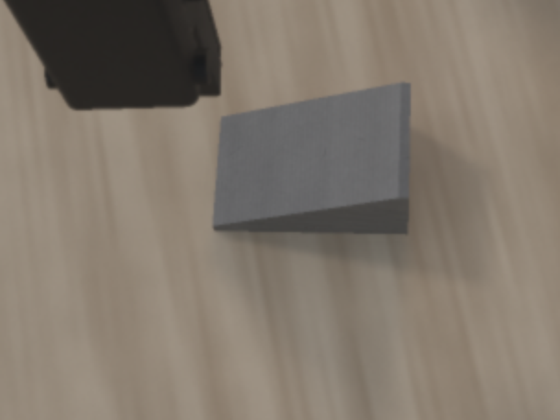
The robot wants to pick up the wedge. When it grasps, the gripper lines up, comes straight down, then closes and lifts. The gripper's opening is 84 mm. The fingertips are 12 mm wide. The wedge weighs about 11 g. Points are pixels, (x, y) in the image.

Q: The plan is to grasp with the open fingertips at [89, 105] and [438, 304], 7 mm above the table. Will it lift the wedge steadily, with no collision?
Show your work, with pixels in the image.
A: Way in: clear.
The fingers overlap it by 9 mm from their tips.
They meet a corner or a slope.
That's too steep for friction to hold.
Answer: No
